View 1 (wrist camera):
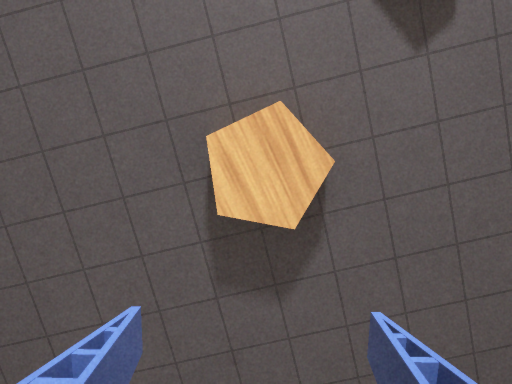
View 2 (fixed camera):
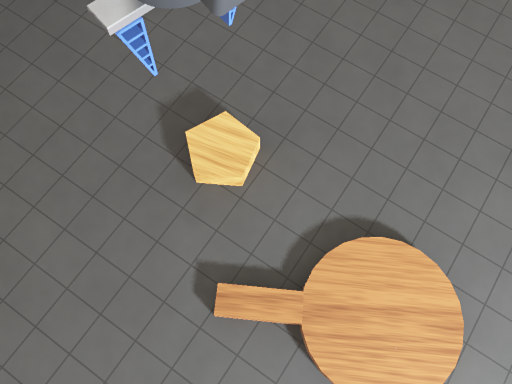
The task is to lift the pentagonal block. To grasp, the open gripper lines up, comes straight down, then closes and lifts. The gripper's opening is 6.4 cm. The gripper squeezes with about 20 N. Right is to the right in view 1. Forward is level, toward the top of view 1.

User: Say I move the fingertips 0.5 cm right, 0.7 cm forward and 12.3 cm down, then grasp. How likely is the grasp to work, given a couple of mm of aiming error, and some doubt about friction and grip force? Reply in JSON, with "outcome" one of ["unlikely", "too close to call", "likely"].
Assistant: {"outcome": "likely"}
